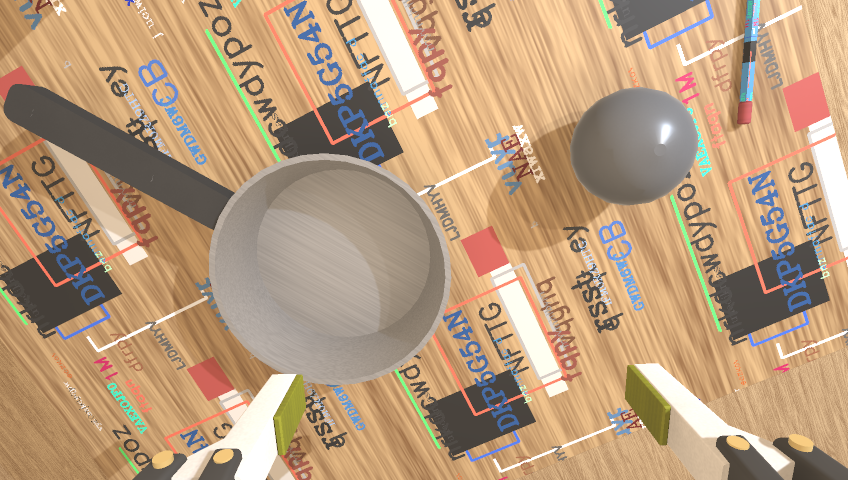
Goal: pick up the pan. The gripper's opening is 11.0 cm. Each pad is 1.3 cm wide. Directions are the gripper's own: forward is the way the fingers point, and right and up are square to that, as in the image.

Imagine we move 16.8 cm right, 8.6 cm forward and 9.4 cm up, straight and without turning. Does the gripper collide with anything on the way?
No.

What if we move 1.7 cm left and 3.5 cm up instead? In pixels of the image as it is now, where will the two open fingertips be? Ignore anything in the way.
(243, 297) and (581, 286)

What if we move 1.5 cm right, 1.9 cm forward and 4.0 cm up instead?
(349, 263) and (653, 253)
